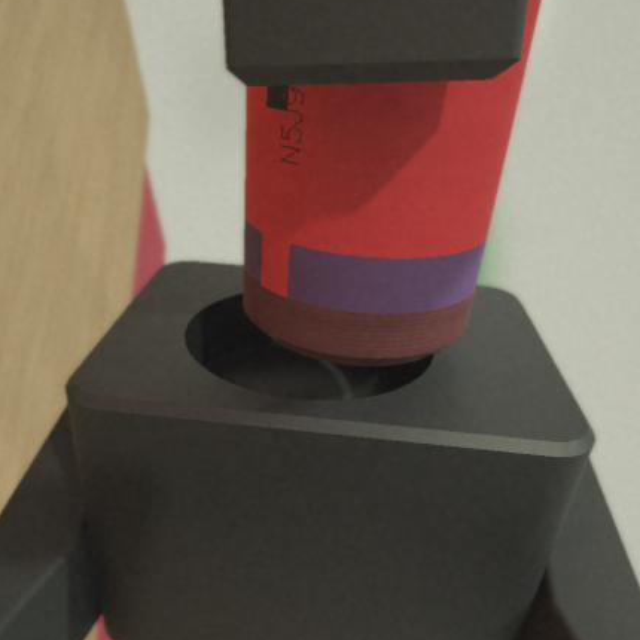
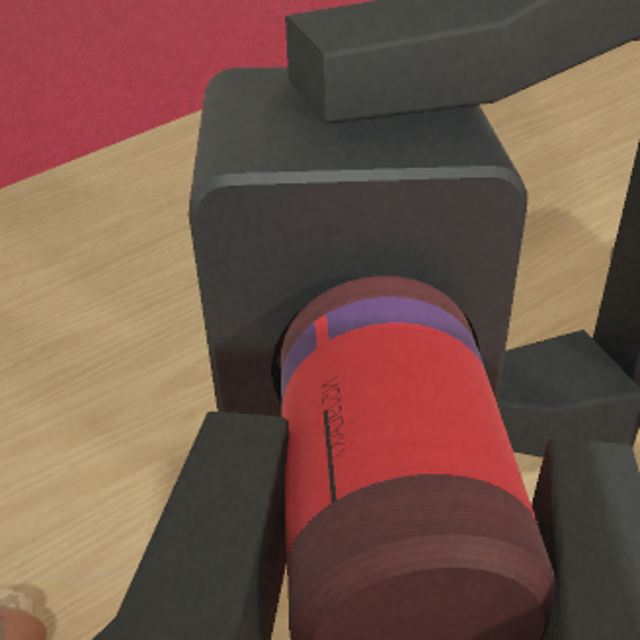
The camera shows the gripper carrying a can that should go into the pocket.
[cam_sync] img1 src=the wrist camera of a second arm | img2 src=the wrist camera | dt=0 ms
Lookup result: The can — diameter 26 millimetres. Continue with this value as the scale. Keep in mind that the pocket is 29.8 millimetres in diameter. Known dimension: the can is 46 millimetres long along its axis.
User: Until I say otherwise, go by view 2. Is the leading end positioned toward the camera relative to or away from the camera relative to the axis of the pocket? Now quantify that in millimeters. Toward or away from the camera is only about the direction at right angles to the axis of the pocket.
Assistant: Toward, 5.0 mm
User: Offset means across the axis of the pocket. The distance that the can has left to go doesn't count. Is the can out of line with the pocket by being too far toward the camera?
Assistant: Yes
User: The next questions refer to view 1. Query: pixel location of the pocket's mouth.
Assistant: (309, 334)
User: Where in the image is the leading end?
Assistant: (352, 321)
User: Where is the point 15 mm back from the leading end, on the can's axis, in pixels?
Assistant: (367, 192)
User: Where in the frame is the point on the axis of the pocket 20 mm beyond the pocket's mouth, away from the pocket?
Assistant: (322, 160)
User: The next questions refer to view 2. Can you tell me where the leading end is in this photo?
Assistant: (376, 350)
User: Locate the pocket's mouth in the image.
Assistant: (376, 369)
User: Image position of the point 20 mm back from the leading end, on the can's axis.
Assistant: (394, 451)
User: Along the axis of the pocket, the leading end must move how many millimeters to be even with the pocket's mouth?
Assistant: 2.1 mm
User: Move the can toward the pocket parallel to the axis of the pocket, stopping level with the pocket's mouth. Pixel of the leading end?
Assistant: (374, 341)
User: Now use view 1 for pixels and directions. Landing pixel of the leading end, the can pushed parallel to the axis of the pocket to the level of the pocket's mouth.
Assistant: (350, 337)
